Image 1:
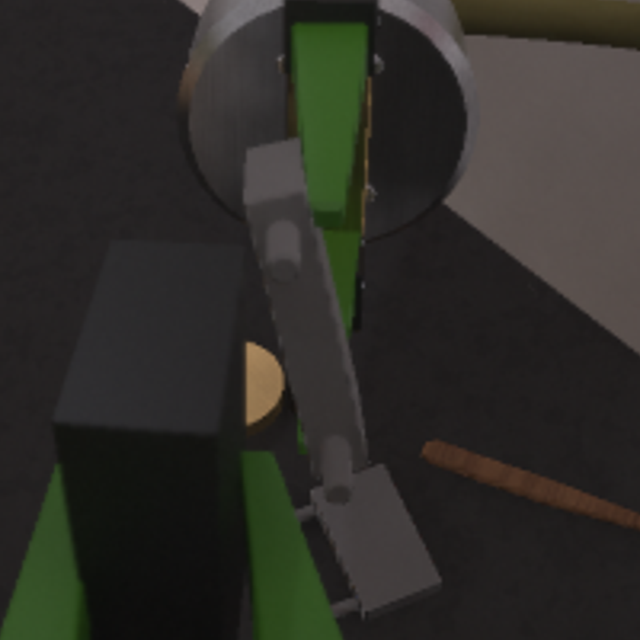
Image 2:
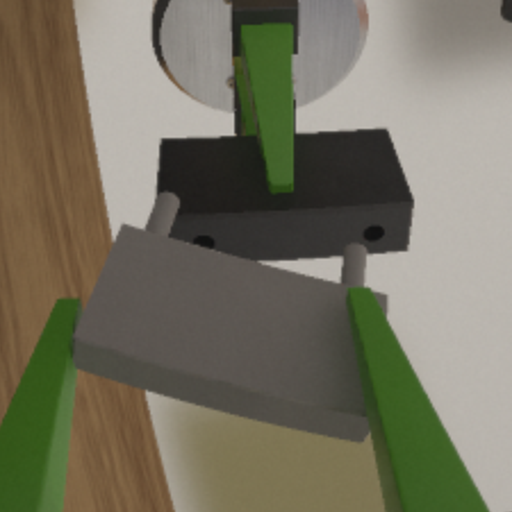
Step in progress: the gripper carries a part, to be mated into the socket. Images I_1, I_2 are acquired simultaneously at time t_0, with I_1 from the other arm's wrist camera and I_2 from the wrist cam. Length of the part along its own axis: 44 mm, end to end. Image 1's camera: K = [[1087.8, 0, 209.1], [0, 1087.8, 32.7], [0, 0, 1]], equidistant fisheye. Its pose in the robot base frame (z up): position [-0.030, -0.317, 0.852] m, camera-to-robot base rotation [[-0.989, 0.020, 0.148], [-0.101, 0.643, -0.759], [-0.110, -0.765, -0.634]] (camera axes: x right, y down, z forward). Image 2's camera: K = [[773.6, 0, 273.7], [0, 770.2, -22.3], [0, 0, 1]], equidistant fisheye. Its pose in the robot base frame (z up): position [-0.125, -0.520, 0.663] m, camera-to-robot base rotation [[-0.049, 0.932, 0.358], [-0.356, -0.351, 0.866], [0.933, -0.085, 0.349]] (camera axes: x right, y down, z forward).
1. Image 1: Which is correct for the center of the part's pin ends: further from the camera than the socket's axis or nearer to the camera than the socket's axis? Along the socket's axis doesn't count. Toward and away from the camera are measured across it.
further
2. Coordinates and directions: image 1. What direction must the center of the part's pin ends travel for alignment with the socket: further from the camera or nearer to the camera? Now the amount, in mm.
5.6 mm nearer
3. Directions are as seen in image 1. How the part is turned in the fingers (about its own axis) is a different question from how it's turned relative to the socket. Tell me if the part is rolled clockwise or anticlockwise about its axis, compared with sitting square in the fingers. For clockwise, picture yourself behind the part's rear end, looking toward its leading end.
clockwise
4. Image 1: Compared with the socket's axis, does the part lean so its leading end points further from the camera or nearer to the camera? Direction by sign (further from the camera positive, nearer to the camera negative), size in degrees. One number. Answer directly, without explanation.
-13
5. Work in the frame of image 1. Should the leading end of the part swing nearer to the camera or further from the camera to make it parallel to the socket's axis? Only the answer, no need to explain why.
further
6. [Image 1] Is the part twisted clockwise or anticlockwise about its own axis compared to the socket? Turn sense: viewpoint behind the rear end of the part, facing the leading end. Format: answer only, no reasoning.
clockwise
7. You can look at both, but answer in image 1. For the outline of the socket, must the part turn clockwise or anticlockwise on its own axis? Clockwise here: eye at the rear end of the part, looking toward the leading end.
anticlockwise
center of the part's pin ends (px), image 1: (313, 389)
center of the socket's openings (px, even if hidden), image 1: (185, 414)
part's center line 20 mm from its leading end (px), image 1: (309, 330)
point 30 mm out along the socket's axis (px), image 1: (209, 285)
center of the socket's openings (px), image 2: (289, 239)
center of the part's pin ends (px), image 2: (262, 225)
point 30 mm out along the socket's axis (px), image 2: (302, 332)
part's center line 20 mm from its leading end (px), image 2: (245, 296)
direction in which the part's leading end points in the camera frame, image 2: [0.15, -0.43, 0.89]
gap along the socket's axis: 14.3 mm
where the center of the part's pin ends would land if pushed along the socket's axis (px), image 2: (258, 184)
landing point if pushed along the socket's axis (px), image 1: (310, 456)
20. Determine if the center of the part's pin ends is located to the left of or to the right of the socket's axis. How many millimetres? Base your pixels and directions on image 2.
5.5 mm left
